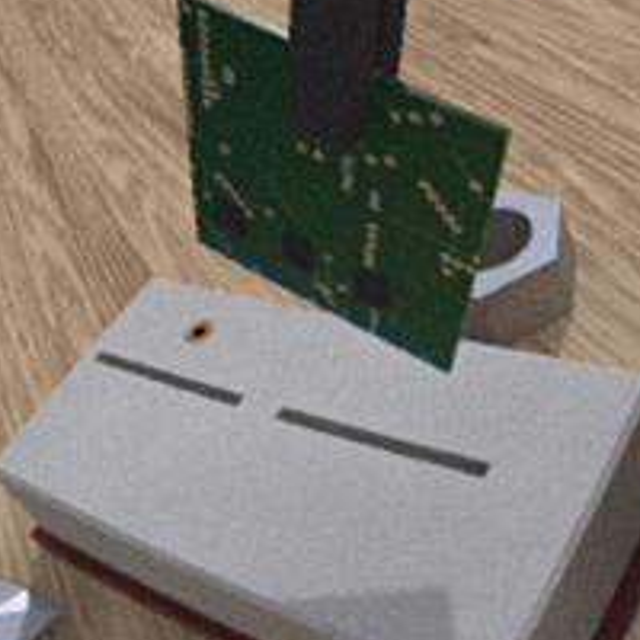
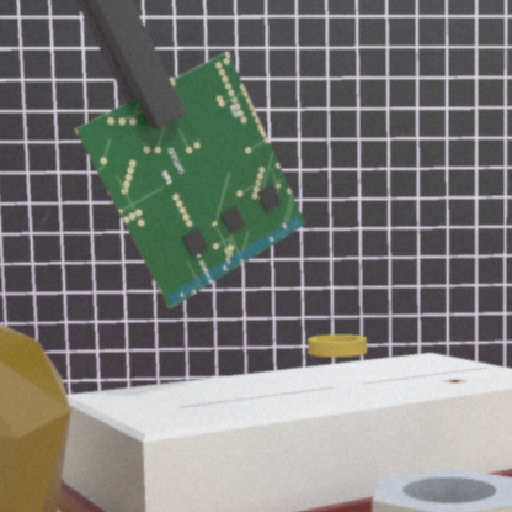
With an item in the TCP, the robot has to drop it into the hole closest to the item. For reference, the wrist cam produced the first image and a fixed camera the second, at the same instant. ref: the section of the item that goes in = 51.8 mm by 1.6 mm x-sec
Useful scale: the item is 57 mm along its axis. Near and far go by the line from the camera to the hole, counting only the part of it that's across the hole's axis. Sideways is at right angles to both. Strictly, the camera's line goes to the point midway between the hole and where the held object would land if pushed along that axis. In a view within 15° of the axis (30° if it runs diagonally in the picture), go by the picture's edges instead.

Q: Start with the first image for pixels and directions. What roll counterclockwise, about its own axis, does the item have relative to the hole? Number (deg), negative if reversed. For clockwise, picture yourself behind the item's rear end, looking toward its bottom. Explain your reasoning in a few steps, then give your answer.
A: Across its bottom, its midline runs from [202, 241] to [447, 369]
Matched to the hole, that would run from [203, 240] to [446, 370]
So it's rolled about 0°
Answer: 0

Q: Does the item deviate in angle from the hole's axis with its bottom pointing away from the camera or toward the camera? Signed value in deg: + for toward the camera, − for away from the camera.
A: -21

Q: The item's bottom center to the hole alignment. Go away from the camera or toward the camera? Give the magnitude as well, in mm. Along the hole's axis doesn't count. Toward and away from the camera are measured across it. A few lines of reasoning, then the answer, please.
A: The first image: bottom at [319, 303], hole at [375, 440]
The second image: bottom at [239, 265], hole at [259, 396]
Let g be the gap along the axis, d the offset away from the first image's camera, and s the offset to the right in the first image
s ≈ 3.3 mm
In the first image it looks 25.5 mm out along the axis: 0.69 g + 0.72 d - 0.01 s = 25.5
In the second image it looks 40.2 mm out along the axis: 0.98 g - 0.03 d - 0.18 s = 40.2
Solving: g = 41.5 mm, d = -4.3 mm
Answer: away, 4.3 mm

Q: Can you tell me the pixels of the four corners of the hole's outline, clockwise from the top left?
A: [282, 406], [491, 463], [483, 477], [273, 417]

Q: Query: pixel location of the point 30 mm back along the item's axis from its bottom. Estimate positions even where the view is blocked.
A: [325, 190]

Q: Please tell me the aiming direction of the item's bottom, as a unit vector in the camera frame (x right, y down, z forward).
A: [-0.08, 0.66, 0.75]

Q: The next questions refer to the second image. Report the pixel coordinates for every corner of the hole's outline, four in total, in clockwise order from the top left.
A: [176, 406], [329, 386], [335, 388], [181, 408]

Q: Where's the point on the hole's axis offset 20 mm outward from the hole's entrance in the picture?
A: [257, 333]

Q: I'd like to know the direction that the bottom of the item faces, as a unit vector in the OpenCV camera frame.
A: [0.37, 0.84, 0.38]

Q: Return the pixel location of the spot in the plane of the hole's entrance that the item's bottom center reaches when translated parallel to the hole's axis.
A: [243, 398]

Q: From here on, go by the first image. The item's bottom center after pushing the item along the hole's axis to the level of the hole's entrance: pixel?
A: [396, 445]

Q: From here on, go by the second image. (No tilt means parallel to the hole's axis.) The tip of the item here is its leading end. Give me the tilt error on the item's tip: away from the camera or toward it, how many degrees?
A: Away from the camera, 14°

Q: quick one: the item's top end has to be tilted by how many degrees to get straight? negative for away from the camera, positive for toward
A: -14°
